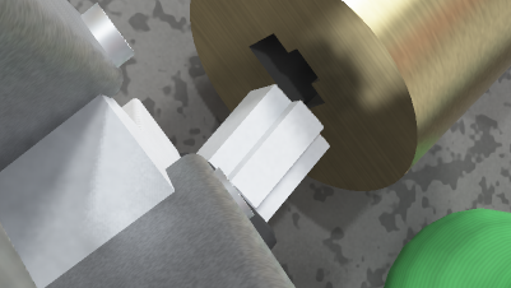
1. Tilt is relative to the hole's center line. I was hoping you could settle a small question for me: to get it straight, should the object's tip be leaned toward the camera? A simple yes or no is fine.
No

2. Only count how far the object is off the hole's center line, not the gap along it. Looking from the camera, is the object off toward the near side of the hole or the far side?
Near side

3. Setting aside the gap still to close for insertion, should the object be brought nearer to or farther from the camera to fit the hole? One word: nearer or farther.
farther

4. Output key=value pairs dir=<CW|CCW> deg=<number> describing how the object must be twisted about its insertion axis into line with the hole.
dir=CCW deg=3

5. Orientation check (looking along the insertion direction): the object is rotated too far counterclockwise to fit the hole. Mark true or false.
False

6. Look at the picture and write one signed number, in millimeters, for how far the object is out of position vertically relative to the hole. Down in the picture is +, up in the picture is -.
+4.8 mm

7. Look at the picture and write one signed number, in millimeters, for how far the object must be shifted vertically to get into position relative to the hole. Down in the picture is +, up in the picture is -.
-4.8 mm

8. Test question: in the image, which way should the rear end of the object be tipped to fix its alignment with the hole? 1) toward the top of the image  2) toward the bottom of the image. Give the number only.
1
